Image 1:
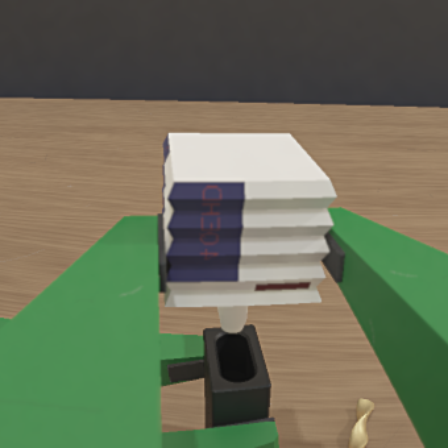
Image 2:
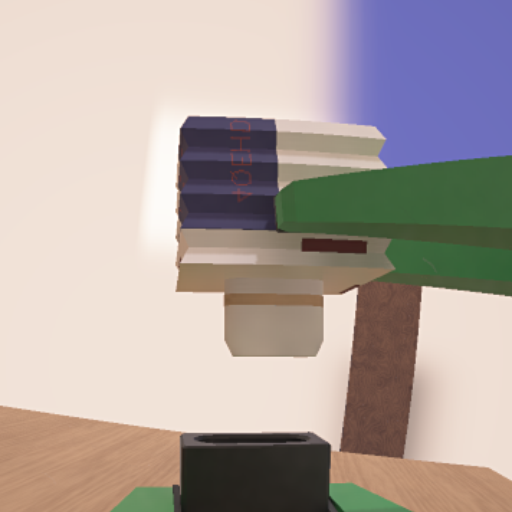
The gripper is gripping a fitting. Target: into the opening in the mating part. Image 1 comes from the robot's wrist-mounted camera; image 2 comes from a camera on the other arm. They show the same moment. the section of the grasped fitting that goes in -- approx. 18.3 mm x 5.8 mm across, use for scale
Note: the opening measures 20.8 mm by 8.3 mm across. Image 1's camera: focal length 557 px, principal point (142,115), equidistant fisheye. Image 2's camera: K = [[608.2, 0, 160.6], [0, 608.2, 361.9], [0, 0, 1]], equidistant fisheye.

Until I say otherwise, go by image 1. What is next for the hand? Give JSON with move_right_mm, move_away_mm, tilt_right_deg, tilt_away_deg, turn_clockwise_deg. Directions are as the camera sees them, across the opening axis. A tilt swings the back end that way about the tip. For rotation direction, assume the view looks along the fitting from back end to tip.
{"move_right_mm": 1.4, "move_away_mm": 3.7, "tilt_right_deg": -4, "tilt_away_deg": 0, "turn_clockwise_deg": 0}
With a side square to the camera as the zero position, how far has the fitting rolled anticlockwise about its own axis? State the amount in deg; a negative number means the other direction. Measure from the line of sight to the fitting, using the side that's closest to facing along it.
10
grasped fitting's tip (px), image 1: (229,314)
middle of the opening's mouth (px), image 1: (234,354)
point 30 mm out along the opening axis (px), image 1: (234,251)
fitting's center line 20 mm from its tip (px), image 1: (235,238)
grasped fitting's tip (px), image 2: (274,356)
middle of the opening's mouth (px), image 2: (252,438)
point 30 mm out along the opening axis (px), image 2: (253,275)
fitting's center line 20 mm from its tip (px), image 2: (273,247)
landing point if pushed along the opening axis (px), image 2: (273,439)
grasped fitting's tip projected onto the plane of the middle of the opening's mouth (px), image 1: (229,363)
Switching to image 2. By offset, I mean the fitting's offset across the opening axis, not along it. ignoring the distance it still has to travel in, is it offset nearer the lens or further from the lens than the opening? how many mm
nearer the lens, 1.3 mm
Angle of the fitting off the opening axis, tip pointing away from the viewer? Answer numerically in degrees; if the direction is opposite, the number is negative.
-4
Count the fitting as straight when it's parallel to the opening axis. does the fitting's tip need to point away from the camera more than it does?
yes
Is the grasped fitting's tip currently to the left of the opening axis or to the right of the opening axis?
right
